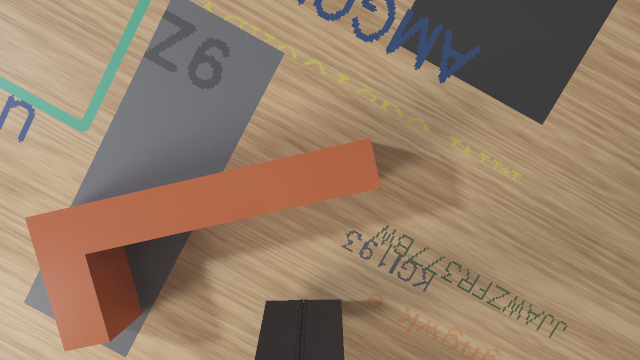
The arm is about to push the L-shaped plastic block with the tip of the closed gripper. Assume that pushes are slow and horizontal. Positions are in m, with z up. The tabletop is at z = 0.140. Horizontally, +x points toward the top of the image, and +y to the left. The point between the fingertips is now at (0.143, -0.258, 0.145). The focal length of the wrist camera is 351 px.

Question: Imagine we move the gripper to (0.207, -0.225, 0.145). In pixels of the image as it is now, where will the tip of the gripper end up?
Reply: (199, 117)

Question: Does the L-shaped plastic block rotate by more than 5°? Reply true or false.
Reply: true

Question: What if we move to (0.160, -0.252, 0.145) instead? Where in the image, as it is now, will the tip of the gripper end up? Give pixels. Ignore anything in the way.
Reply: (286, 264)
